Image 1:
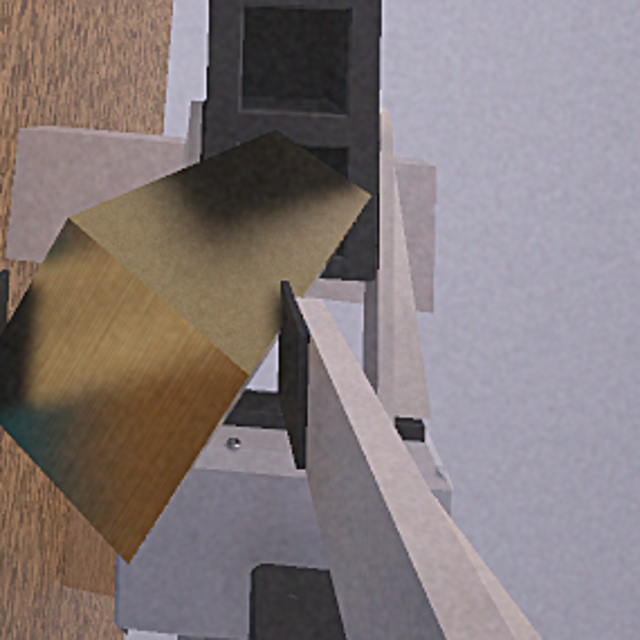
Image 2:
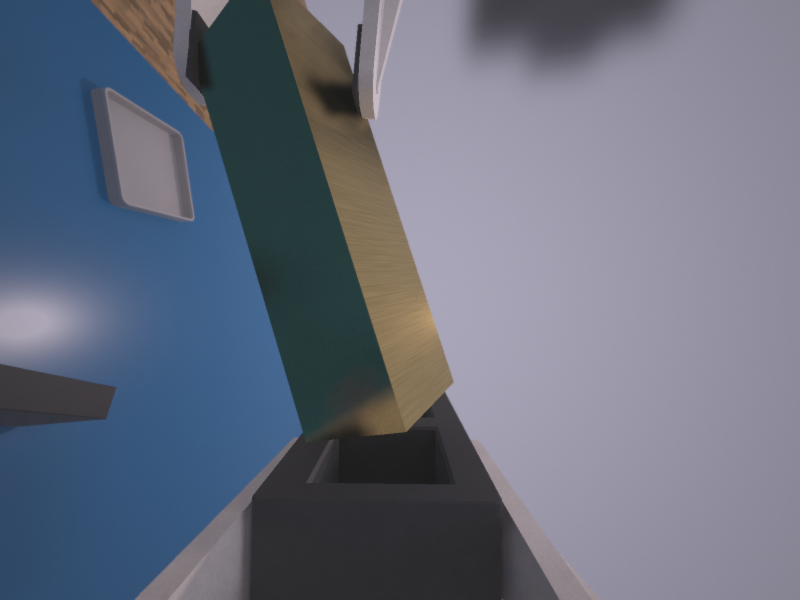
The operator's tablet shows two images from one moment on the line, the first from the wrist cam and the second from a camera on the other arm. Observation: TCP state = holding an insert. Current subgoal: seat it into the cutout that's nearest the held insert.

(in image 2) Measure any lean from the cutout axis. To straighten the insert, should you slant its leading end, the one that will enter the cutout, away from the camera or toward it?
away
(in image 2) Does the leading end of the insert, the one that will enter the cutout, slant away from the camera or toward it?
toward
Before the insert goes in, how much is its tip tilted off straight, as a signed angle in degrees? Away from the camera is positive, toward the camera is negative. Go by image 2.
-3°
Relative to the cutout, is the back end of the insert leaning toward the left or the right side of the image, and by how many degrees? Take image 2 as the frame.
Toward the left side, 18 degrees
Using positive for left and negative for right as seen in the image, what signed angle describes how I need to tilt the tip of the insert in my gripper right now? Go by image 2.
18°
